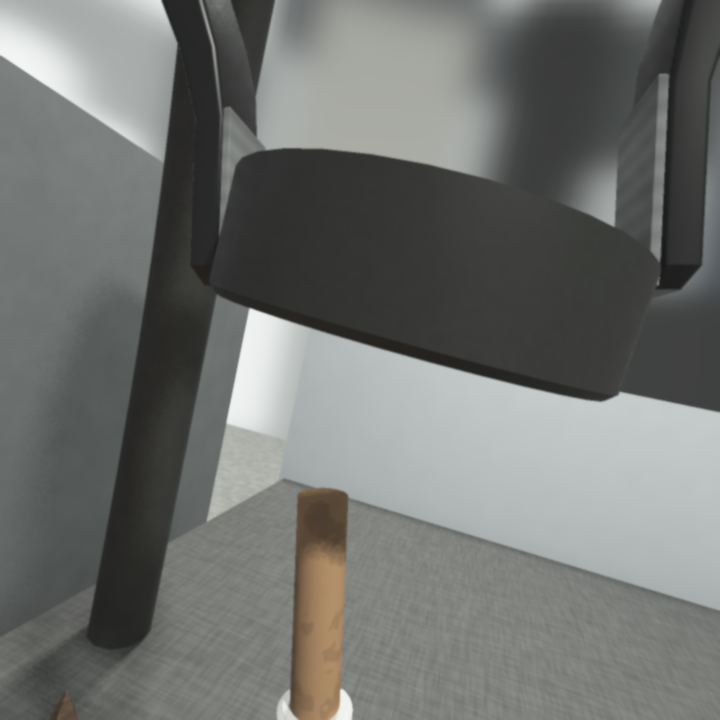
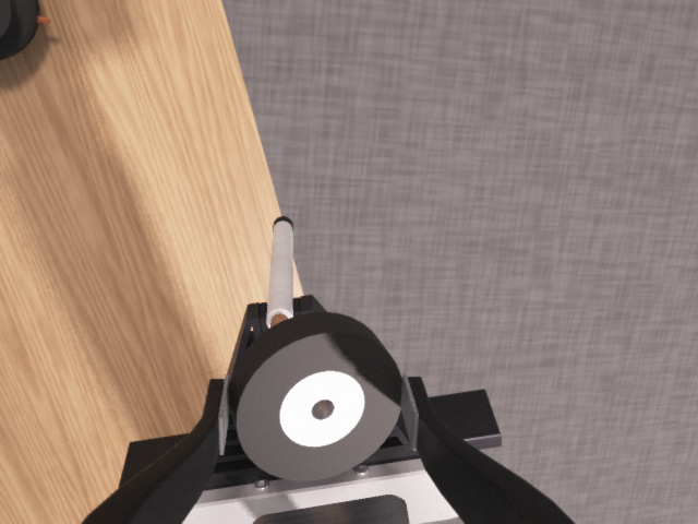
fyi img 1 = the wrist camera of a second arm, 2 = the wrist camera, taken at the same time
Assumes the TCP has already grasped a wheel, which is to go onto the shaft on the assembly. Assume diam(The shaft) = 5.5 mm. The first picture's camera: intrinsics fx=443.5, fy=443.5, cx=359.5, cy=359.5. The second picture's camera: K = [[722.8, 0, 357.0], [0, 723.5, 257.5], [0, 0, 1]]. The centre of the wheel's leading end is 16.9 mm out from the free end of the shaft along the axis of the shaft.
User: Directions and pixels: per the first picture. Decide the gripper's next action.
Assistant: Swing the wheel's back end 13 deg left and 6 deg away from the camera, pivoting on its leading end. Shift the wheel 8.0 mm left. Then push it straight on.
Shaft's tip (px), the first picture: (323, 495)
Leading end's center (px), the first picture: (404, 341)
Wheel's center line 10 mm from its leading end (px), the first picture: (430, 248)
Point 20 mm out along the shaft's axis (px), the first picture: (330, 309)
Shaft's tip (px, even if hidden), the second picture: (278, 356)
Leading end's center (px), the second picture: (310, 384)
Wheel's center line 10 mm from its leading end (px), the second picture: (321, 406)
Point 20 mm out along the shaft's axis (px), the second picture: (277, 395)
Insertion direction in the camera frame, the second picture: [-0.09, -0.33, 0.94]
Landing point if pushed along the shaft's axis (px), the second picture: (308, 352)
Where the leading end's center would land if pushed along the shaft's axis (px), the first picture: (397, 499)
